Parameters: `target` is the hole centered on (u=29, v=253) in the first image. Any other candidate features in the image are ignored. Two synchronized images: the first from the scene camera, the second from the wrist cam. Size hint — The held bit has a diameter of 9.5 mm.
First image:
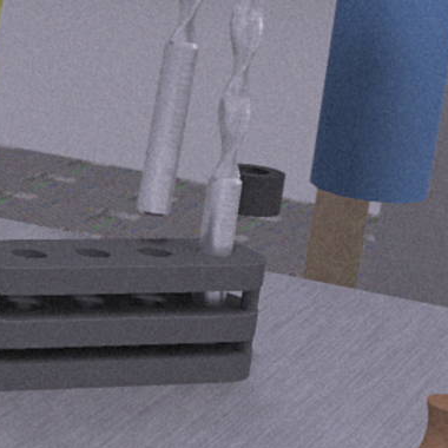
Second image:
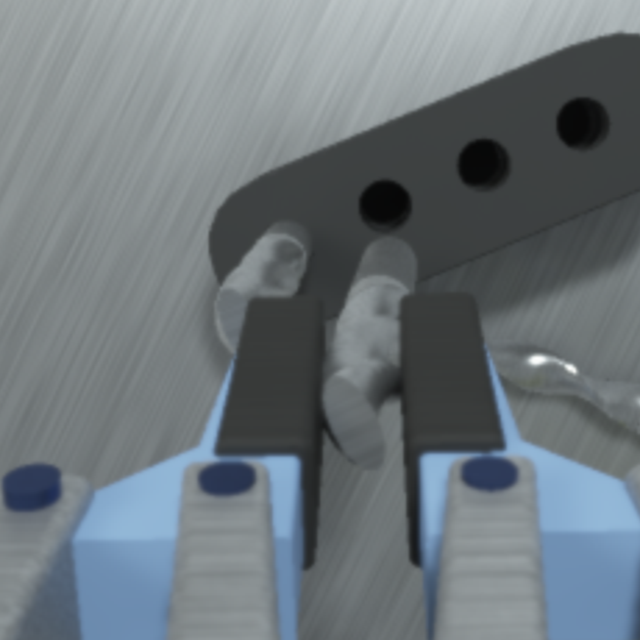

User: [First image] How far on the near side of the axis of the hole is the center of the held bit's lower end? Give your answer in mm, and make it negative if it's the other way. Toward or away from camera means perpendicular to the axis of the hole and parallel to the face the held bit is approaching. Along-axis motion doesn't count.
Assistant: -28.2
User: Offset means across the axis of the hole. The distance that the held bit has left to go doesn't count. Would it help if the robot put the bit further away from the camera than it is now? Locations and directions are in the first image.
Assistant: No
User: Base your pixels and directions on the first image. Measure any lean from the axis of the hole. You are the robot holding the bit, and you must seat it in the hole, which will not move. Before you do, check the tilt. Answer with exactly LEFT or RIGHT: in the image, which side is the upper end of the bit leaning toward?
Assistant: RIGHT
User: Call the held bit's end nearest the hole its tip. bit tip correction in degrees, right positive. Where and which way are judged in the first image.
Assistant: 2
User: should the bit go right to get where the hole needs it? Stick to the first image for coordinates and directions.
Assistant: no
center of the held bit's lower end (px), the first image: [152, 212]
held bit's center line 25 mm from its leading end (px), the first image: [168, 124]
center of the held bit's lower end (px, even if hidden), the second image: [389, 263]
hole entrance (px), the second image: [583, 124]
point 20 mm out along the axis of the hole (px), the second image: [603, 126]
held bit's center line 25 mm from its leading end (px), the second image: [384, 284]
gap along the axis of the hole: 9.1 mm
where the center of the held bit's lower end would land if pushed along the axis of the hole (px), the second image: [388, 256]
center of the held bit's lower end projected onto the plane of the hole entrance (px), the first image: [148, 244]
